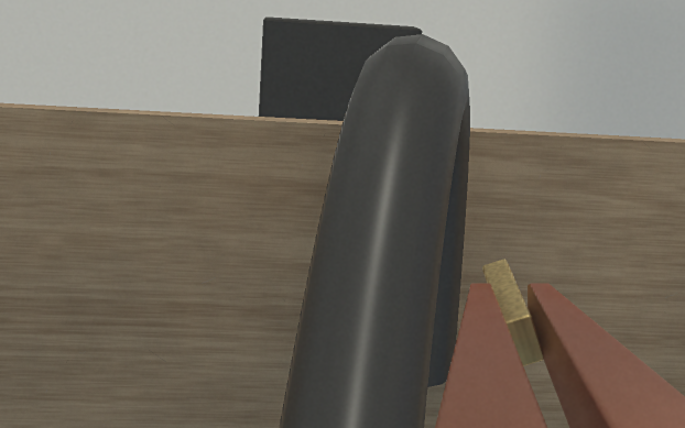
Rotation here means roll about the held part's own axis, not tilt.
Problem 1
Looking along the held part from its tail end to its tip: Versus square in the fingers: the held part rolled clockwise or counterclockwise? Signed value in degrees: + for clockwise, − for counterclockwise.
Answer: -18
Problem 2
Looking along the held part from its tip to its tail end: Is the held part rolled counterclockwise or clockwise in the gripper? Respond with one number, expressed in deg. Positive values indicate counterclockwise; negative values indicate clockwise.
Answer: -18
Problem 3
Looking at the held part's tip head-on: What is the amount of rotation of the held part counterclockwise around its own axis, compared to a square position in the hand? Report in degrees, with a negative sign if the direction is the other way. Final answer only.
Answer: -18
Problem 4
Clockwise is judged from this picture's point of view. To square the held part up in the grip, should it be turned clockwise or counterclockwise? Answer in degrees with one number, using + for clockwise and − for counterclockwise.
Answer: 18
